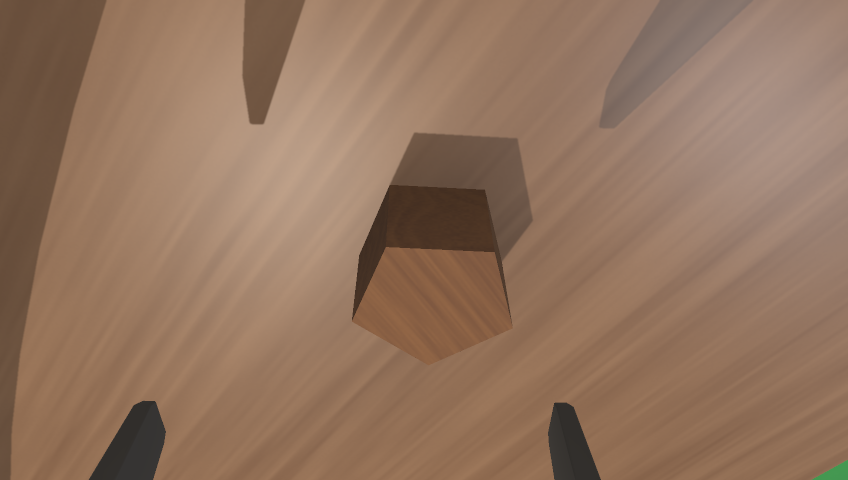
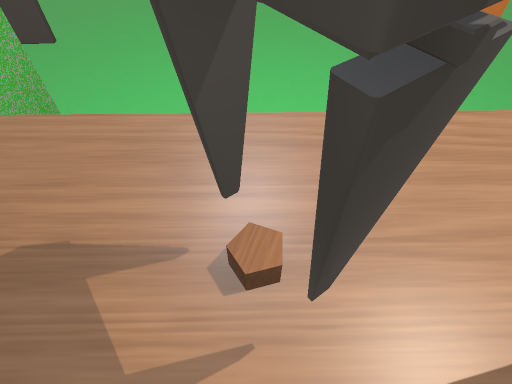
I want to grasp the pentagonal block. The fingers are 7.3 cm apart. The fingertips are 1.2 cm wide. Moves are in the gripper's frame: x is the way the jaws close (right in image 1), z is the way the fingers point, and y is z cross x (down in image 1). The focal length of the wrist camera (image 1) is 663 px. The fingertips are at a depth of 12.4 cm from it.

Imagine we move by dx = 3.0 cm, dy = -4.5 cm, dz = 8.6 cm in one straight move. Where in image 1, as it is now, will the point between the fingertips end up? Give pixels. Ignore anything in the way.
(494, 26)

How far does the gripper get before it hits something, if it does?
About 7.2 cm

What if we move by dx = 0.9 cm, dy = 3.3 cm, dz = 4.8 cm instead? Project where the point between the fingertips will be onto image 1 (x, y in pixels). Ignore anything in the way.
(405, 353)

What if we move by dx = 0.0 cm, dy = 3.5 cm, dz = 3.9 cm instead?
(373, 381)

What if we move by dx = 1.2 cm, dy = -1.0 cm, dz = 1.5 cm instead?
(423, 322)

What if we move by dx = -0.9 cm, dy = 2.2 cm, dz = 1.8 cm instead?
(329, 414)

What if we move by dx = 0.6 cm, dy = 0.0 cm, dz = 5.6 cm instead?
(396, 239)

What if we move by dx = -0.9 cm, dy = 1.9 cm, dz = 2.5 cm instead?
(330, 384)

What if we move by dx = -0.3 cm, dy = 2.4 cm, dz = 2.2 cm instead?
(354, 409)

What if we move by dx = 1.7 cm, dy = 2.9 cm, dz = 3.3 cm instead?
(439, 386)
